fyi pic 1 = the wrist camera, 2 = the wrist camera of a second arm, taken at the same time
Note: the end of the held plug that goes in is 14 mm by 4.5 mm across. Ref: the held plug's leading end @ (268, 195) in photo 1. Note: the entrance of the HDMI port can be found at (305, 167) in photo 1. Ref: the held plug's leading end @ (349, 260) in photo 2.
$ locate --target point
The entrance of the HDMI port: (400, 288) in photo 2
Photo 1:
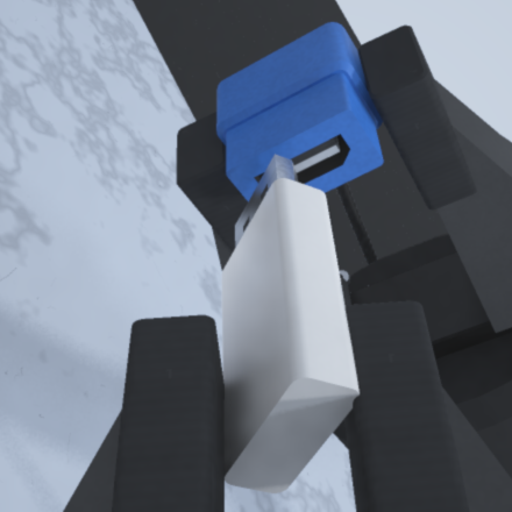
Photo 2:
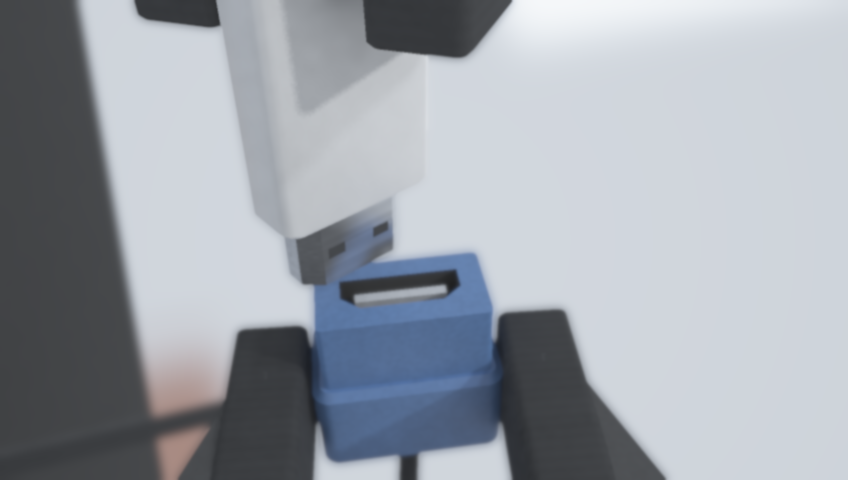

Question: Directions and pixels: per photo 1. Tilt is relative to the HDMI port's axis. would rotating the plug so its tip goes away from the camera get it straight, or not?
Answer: no
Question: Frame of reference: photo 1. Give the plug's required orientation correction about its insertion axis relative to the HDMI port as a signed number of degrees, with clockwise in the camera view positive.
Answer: 33.8°
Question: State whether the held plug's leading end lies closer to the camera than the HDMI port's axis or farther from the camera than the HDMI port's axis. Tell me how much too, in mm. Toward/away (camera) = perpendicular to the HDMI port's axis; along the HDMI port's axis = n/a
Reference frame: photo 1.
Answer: farther, 1 mm
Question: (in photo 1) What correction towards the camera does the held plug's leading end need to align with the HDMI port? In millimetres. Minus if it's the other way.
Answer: 1
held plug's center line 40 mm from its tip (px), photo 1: (287, 420)
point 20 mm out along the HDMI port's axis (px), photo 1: (316, 261)
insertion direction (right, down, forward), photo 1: [-0.07, -0.67, 0.74]
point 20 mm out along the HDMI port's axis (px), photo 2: (390, 144)
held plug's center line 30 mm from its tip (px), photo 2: (329, 5)
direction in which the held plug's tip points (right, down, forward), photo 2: [0.00, 0.81, 0.59]
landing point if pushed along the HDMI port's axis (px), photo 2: (353, 286)
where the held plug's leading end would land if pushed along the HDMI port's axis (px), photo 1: (267, 177)
